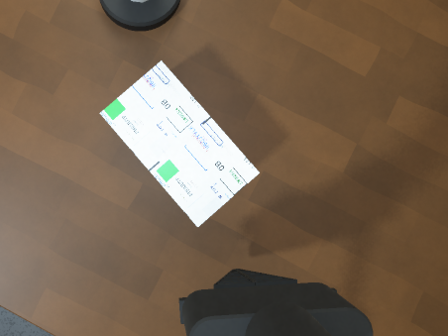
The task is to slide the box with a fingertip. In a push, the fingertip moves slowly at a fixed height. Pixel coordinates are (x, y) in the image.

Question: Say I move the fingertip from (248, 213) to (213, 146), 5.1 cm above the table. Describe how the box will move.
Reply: It slides, and turns counterclockwise by about 15° (seen from above).
